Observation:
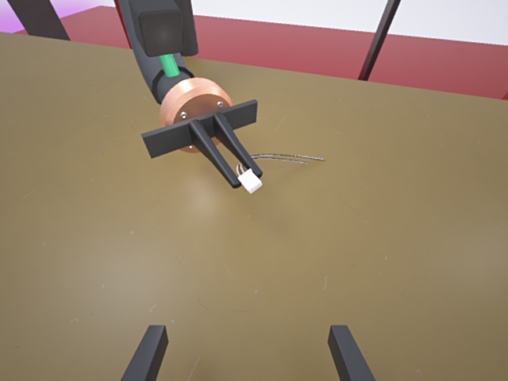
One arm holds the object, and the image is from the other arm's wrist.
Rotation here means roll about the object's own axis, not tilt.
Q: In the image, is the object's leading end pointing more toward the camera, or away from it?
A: Toward
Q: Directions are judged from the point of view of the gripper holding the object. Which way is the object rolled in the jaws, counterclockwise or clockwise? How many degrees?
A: 19 degrees clockwise
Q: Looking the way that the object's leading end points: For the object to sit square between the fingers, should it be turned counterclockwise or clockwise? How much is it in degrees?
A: 19 degrees counterclockwise
